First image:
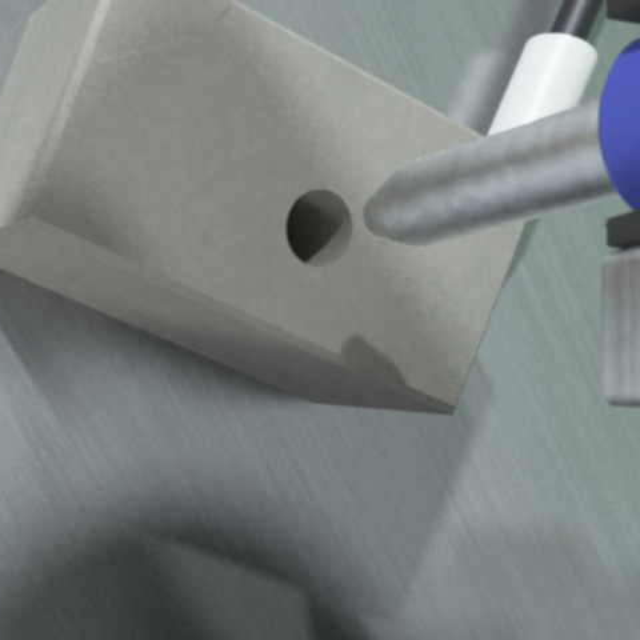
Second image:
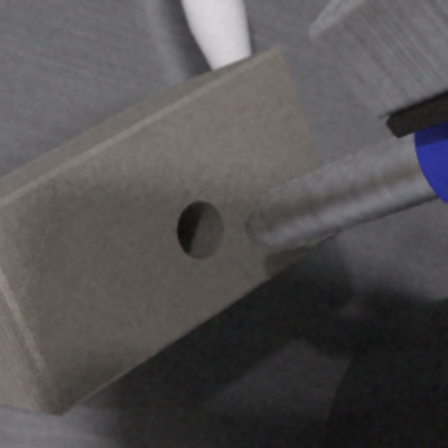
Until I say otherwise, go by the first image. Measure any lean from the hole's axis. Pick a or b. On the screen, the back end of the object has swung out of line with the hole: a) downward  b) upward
b
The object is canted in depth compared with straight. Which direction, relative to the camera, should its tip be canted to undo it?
Away from the camera
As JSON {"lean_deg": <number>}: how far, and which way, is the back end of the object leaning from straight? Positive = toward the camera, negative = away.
{"lean_deg": -10}
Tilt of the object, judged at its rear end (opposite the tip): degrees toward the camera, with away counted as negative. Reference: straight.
-10°
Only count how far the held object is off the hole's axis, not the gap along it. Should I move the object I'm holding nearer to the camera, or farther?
I should move it farther.
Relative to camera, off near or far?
Near
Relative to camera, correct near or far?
Far
